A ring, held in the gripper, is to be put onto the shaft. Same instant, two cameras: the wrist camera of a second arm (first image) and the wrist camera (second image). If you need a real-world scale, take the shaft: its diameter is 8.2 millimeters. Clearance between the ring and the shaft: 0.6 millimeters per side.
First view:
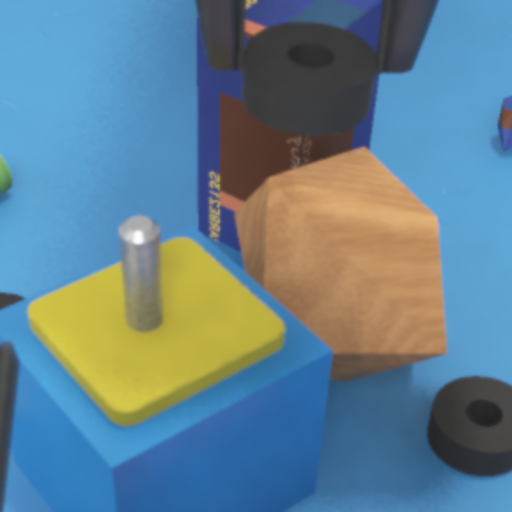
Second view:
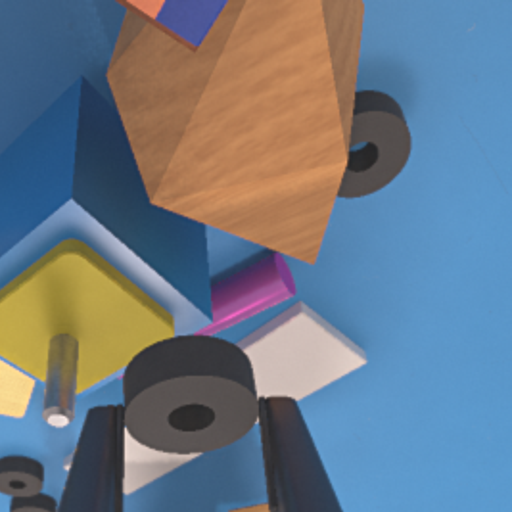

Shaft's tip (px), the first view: (138, 223)
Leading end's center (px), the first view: (305, 99)
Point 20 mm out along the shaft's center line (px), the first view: (133, 136)
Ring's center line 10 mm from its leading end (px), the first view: (311, 55)
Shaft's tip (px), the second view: (57, 420)
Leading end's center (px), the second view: (187, 378)
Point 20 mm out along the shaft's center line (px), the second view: (52, 489)
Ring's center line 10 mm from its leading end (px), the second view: (191, 417)
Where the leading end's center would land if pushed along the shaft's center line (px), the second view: (185, 338)
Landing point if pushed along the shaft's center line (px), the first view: (302, 144)
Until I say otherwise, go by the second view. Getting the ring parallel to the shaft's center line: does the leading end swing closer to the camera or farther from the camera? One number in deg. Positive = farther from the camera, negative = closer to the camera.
0
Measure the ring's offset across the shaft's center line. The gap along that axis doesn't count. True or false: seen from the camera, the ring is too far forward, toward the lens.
True
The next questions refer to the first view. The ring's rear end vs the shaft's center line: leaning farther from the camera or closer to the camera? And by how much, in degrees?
0°
